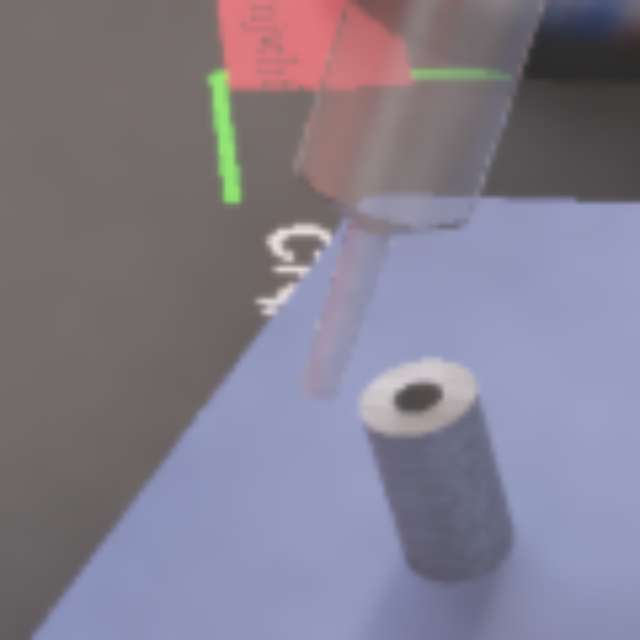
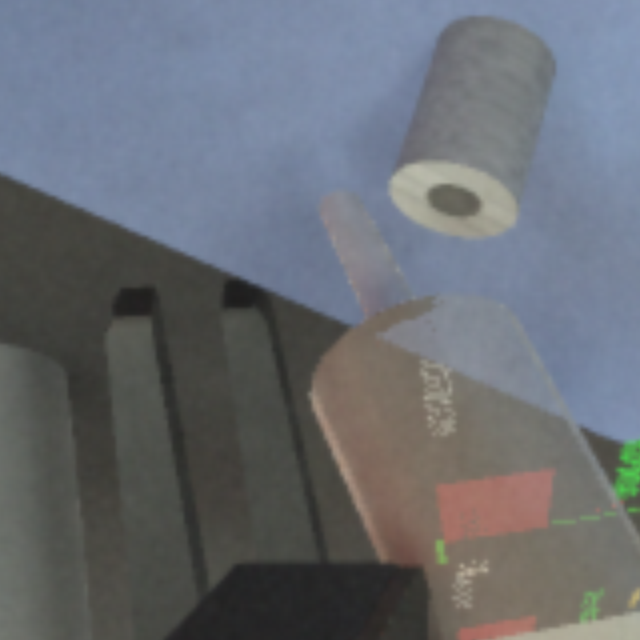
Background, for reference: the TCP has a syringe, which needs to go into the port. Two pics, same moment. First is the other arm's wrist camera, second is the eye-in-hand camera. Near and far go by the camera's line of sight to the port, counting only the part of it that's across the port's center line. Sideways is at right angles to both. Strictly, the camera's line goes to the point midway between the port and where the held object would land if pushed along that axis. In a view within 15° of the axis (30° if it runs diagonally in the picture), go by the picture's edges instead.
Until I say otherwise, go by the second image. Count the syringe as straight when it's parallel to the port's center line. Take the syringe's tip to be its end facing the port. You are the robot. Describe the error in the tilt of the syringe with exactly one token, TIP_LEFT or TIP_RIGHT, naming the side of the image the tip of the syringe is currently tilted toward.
TIP_LEFT
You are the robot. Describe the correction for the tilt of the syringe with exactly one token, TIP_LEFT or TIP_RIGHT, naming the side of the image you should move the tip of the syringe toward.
TIP_RIGHT
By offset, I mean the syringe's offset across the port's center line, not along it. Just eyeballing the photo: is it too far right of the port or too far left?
It's too far left.
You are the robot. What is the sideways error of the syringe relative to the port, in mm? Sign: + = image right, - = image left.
-7.5 mm
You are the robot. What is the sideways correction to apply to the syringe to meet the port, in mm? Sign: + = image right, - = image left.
+7.5 mm
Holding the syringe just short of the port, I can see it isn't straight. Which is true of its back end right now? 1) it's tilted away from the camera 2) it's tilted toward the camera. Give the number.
2
